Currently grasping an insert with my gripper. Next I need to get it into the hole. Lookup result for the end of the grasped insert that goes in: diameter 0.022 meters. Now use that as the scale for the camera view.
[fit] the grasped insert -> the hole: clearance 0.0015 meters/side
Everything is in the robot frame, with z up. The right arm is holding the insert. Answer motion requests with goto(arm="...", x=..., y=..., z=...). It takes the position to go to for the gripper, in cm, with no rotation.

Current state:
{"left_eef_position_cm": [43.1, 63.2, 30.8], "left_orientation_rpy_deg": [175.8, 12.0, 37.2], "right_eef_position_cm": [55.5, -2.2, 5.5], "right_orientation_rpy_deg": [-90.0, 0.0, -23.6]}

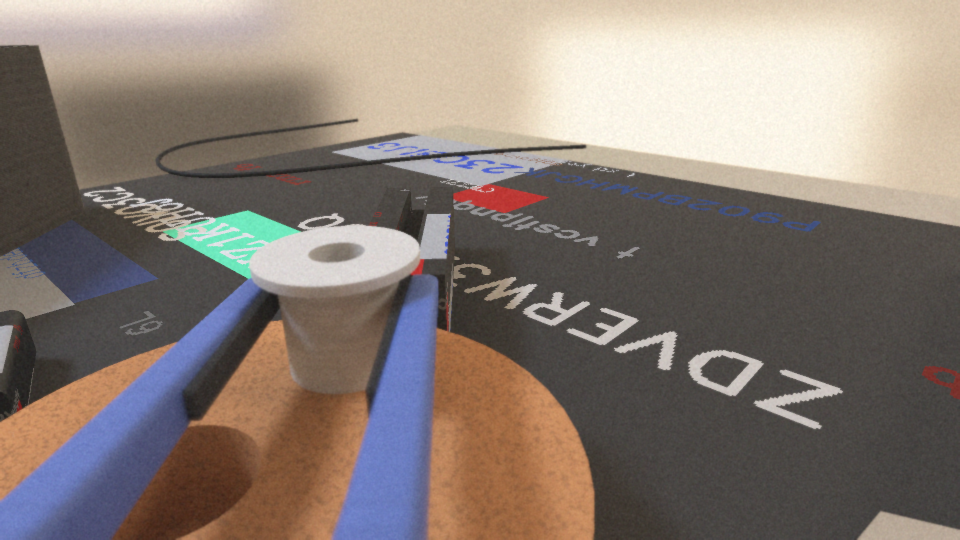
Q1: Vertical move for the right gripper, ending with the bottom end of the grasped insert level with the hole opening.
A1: goto(arm="right", x=55.5, y=-2.2, z=5.5)
